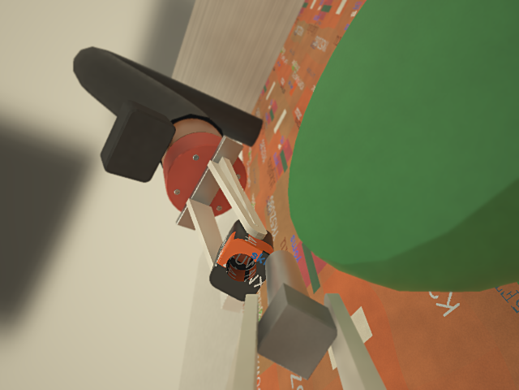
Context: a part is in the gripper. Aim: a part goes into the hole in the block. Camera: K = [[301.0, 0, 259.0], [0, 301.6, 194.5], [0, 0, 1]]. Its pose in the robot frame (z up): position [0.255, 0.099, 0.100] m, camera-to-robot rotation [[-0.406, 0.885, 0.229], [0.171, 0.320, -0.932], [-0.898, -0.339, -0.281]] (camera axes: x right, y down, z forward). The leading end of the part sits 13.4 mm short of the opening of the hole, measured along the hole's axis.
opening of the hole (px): (241, 267)
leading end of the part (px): (281, 265)
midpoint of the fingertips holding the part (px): (291, 303)
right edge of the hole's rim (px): (256, 268)
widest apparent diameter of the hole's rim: 31 px
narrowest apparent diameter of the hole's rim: 28 px
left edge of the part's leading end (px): (265, 265)
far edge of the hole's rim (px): (240, 281)
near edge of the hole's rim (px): (241, 253)
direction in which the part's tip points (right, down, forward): [-0.01, -0.13, 0.99]
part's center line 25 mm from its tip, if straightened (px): (284, 295)
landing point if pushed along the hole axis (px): (279, 253)
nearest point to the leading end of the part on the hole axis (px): (238, 280)
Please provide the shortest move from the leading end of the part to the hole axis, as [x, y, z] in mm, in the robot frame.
[15.9, -3.1, 14.9]
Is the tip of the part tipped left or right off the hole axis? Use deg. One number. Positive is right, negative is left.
-1
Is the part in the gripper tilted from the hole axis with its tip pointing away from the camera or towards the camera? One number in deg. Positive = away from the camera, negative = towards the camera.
7
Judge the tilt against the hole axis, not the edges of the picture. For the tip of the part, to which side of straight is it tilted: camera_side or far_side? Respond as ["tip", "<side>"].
["tip", "far_side"]
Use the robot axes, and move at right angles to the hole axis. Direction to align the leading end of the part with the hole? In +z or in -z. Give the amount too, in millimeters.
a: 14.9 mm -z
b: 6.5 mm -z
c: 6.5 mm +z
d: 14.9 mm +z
d
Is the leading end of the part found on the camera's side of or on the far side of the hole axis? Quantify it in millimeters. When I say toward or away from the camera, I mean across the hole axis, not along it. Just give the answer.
8.9 mm to the camera's side
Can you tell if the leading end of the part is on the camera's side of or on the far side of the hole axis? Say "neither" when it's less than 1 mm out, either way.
camera's side
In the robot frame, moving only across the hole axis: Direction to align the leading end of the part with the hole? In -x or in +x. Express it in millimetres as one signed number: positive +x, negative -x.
15.9
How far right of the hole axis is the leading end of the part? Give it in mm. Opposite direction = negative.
20.1
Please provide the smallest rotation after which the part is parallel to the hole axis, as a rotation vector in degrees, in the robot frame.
[-1, 1, -6]
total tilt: 7°
